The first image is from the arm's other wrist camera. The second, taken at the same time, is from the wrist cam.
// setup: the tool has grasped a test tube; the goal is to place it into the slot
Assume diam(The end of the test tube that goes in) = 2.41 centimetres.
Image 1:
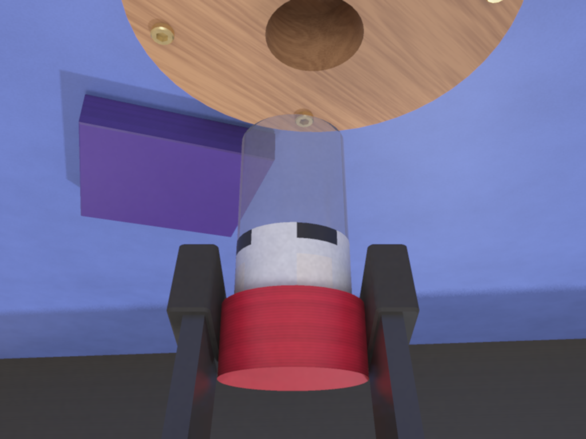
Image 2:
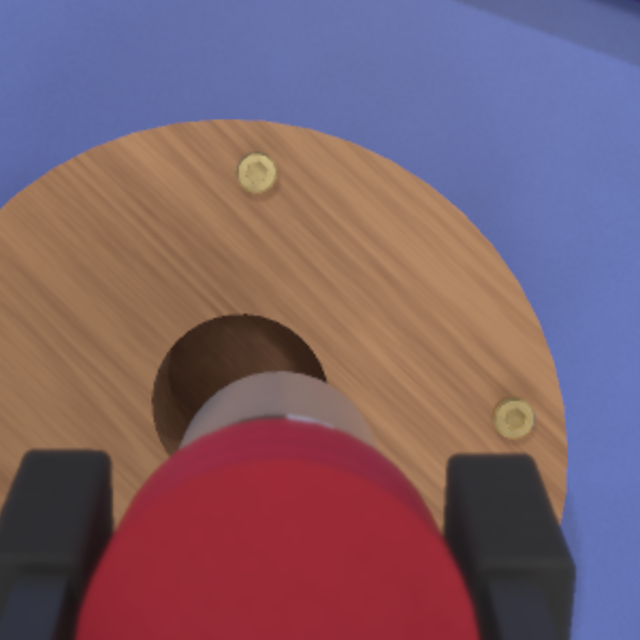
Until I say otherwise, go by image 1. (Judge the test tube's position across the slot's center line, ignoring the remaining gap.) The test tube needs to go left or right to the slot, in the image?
Right

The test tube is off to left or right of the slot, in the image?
Left

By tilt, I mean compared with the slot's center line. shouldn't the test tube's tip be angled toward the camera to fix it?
no

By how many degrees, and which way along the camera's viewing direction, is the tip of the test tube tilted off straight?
1.8° toward the camera
